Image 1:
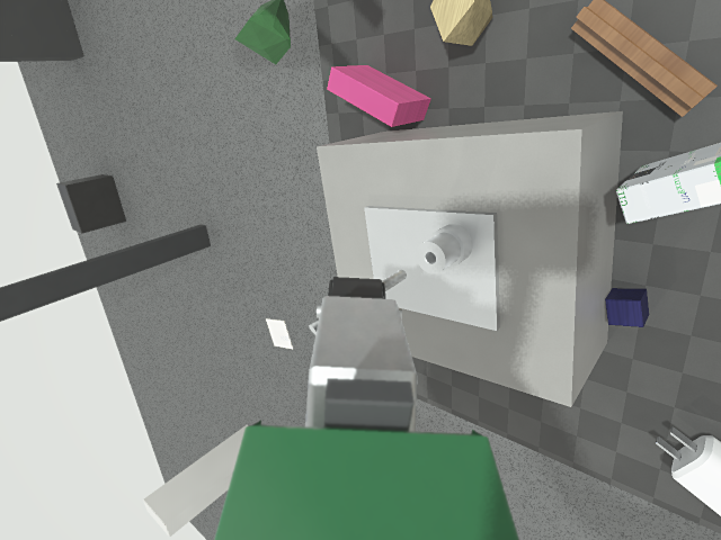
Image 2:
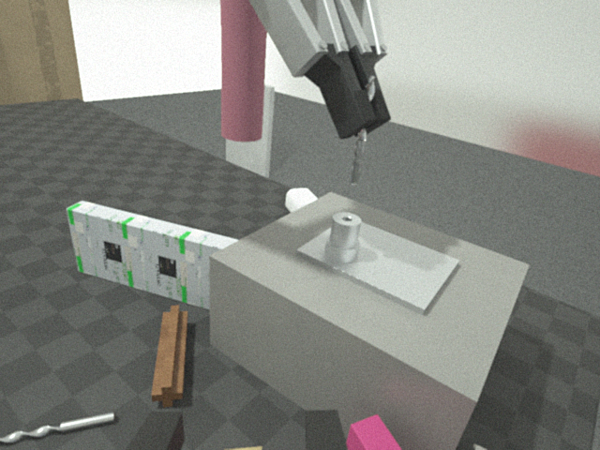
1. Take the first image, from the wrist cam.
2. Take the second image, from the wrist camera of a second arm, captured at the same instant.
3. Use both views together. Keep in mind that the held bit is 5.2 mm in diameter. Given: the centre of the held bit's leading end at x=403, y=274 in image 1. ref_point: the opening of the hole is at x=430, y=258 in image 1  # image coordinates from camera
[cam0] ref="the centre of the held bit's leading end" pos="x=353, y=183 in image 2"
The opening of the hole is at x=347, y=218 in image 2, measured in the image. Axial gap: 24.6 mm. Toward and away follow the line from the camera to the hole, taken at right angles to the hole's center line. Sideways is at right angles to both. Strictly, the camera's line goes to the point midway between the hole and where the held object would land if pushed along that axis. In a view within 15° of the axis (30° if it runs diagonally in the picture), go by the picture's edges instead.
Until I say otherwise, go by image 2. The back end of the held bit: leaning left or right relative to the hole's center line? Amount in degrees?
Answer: 0°
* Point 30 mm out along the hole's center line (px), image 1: x=397, y=278
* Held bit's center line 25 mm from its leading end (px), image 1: x=371, y=293
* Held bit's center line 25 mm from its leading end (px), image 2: x=360, y=143
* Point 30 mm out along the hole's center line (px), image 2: x=354, y=174
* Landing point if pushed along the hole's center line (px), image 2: x=347, y=219
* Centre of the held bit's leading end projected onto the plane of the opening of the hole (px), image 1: x=429, y=257
